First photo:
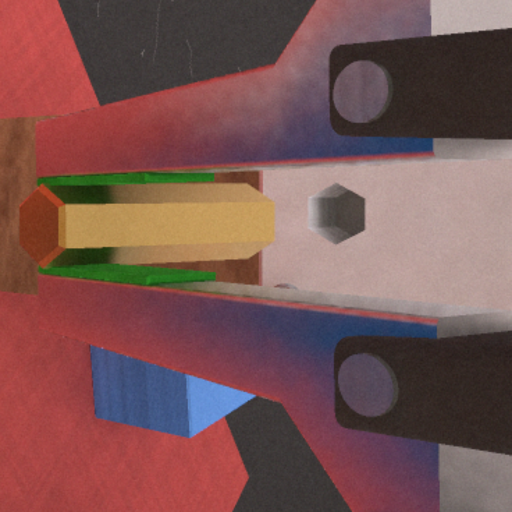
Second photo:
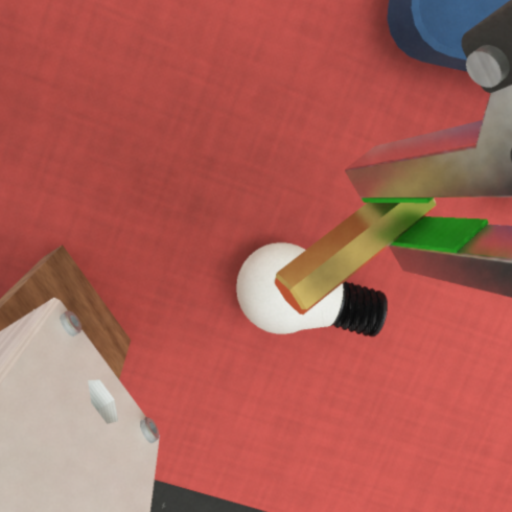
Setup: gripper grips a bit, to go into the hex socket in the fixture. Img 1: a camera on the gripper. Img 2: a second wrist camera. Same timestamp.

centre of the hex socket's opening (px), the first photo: (336, 213)
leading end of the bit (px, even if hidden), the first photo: (250, 220)
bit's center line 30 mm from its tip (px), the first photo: (69, 225)
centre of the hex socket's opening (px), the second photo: (103, 401)
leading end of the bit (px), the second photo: (287, 295)
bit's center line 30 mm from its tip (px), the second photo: (402, 204)
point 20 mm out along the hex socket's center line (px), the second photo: (190, 346)
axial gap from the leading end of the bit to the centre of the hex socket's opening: 4.13 cm
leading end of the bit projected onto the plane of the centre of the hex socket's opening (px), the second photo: (98, 414)
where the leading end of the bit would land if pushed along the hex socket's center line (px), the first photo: (367, 214)
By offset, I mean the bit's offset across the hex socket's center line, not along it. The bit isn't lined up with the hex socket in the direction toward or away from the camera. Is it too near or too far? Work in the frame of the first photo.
Too near
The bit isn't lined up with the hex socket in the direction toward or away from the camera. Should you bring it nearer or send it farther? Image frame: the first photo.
Farther
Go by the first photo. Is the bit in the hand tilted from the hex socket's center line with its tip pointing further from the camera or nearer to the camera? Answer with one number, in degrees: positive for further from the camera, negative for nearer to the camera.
-16.4
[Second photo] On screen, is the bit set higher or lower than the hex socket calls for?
lower
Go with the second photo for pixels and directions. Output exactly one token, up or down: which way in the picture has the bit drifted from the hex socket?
down
